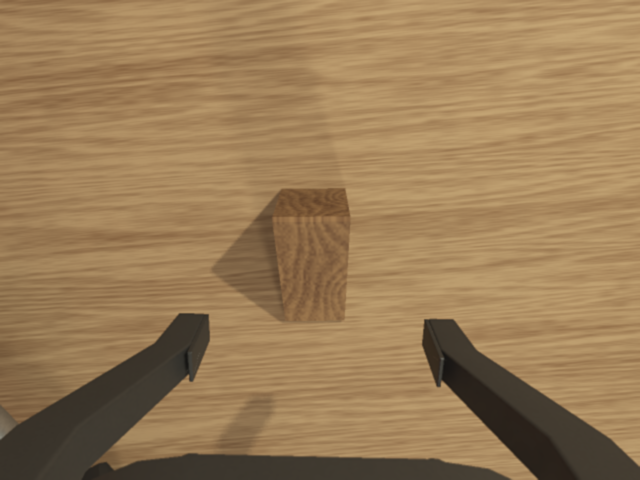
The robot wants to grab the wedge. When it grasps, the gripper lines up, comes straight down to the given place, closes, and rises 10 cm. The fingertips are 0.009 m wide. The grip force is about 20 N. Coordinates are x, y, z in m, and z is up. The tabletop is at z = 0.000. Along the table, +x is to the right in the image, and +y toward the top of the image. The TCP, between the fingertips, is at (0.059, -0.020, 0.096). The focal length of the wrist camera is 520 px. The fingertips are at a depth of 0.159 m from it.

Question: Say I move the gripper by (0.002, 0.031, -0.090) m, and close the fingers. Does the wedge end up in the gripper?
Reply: No
